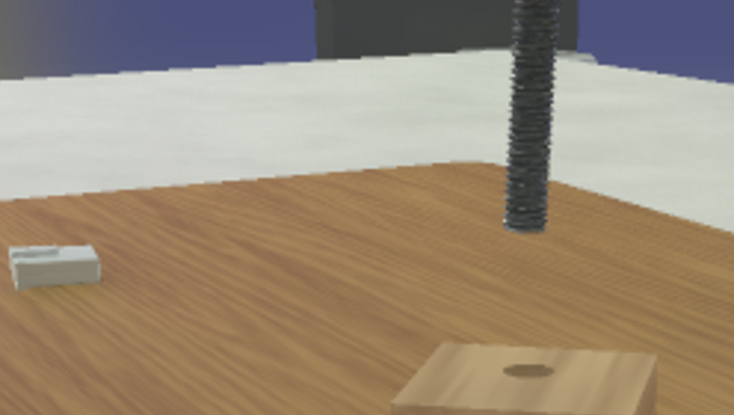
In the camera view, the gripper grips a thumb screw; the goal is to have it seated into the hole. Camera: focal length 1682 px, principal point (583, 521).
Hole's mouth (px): (529, 370)
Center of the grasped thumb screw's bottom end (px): (524, 229)
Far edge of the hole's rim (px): (529, 363)
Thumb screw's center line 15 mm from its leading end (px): (531, 113)
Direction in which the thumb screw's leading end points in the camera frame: [-0.07, 0.93, 0.36]
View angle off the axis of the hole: 74°
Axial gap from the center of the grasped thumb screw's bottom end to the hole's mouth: 18.3 mm
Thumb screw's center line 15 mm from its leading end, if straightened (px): (525, 113)
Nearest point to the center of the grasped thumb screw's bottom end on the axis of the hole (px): (529, 234)
